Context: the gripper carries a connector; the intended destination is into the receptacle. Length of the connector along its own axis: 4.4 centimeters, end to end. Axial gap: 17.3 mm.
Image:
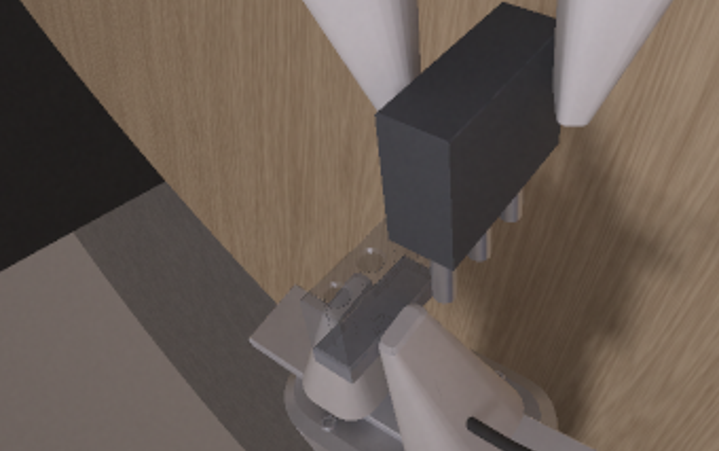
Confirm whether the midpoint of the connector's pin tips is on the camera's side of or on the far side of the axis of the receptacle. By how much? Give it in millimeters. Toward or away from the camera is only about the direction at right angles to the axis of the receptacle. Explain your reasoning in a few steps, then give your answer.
Tip at x=479, y=252, receptacle at x=370, y=260
Gap along the axis ≈ 17.3 mm
Pushed straight in, it lands at x=479, y=306
Its miss has a component of 54.7 px towards the camera
Scale that way ≈ 3.6 px/mm
Offset = 54.7 / 3.6 = 15.2 mm
Answer: 15.2 mm to the camera's side

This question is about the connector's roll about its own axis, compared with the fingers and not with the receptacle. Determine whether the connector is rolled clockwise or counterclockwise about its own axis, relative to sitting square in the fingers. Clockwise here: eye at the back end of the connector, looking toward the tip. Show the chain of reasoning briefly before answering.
Across its tip, its midline runs from x=469, y=247 to x=488, y=256
Square in the fingers, that would run from x=468, y=252 to x=490, y=252
So it's rolled about 31° clockwise
Answer: Clockwise

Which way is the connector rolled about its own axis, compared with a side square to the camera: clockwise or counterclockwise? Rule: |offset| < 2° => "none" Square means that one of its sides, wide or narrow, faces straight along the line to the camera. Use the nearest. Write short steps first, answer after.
Across its tip, its midline runs from x=469, y=247 to x=488, y=256
Square to the camera, that would run from x=468, y=252 to x=490, y=252
So it's rolled about 32° clockwise
Answer: Clockwise

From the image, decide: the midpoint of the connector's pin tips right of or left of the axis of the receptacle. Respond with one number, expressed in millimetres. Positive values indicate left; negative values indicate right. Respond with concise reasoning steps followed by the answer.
Tip at x=479, y=252, receptacle at x=370, y=260
Gap along the axis ≈ 17.3 mm
Pushed straight in, it lands at x=479, y=306
Its miss has a component of 104.5 px right
Scale that way ≈ 4.69 px/mm
Offset = 104.5 / 4.69 = 22.3 mm
Answer: -22.3

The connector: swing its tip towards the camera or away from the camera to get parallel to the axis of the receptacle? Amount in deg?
0°

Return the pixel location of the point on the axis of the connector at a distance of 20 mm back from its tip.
x=479, y=176

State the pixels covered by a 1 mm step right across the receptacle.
4.5

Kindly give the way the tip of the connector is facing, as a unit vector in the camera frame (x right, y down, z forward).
[0.00, 0.80, 0.60]
